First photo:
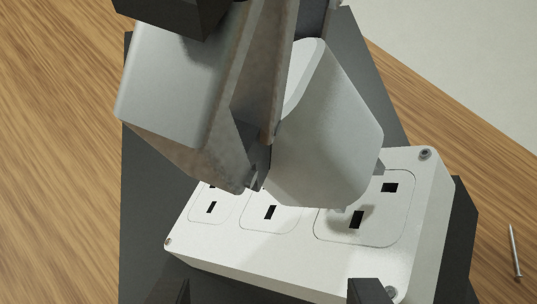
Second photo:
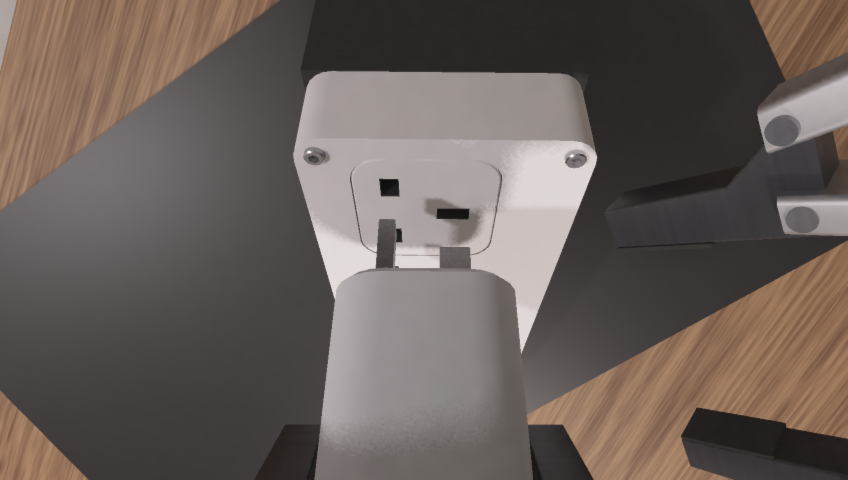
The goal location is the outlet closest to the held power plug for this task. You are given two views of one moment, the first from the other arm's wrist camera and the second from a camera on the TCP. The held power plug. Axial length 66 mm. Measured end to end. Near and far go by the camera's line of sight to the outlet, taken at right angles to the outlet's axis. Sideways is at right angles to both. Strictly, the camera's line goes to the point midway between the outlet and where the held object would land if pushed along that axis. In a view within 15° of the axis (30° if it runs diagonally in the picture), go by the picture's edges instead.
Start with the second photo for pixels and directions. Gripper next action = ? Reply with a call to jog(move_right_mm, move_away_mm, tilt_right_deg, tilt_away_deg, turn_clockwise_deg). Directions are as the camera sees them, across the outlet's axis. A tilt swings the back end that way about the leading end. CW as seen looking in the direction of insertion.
jog(-0.2, 0.1, 0, 0, 0)
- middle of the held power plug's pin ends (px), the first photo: (349, 190)
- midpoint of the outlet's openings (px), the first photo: (361, 204)
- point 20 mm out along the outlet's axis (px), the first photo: (340, 179)
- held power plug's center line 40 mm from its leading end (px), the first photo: (298, 131)
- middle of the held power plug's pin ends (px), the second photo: (426, 249)
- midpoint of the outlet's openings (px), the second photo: (425, 213)
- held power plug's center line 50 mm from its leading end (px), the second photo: (424, 447)
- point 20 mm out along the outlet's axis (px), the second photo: (424, 276)
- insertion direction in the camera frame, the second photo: [0.01, -0.83, 0.56]
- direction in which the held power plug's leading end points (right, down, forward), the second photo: [0.01, -0.83, 0.56]
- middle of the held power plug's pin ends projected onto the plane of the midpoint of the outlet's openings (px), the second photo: (426, 213)
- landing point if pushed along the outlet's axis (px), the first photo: (361, 205)
